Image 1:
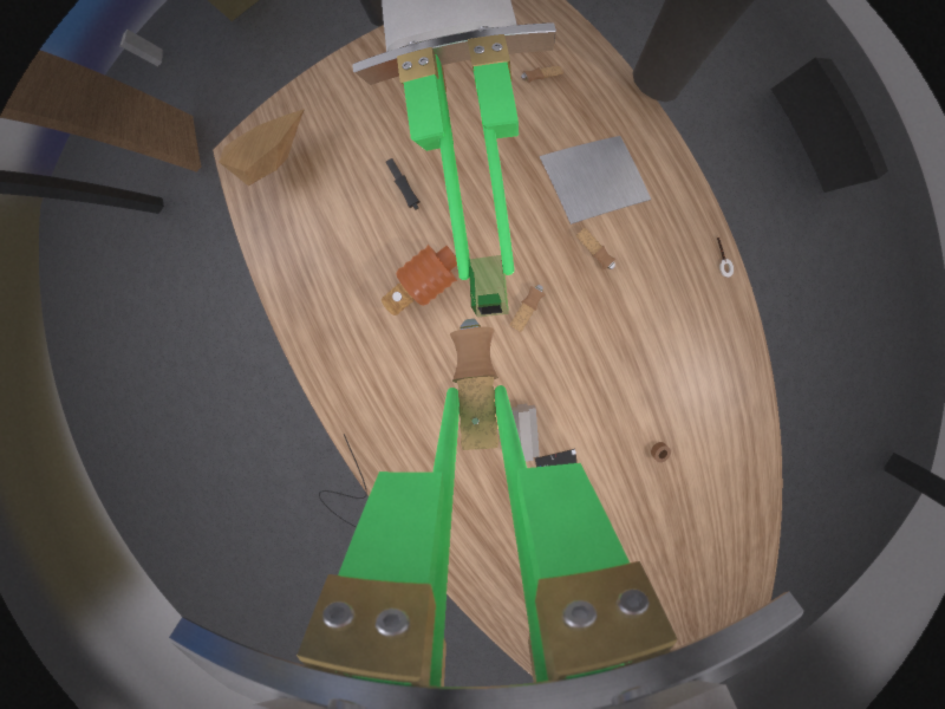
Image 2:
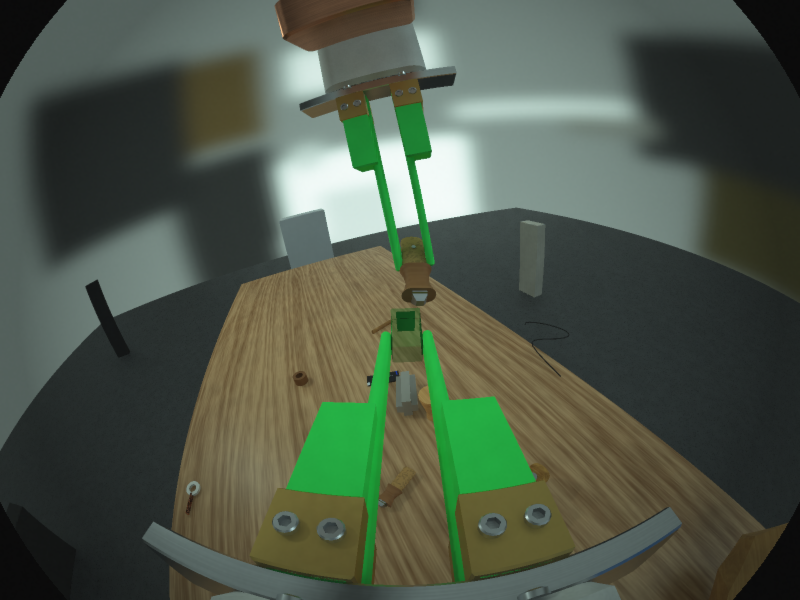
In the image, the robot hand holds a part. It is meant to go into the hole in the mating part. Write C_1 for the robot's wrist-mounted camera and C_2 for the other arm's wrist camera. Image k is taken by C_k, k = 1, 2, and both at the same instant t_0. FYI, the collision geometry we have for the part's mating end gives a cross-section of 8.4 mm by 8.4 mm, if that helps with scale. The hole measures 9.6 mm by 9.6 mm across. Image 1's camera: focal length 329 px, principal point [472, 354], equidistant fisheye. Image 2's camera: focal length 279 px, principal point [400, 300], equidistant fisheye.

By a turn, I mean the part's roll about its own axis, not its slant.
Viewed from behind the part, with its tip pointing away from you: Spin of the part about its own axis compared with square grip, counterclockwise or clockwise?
counterclockwise
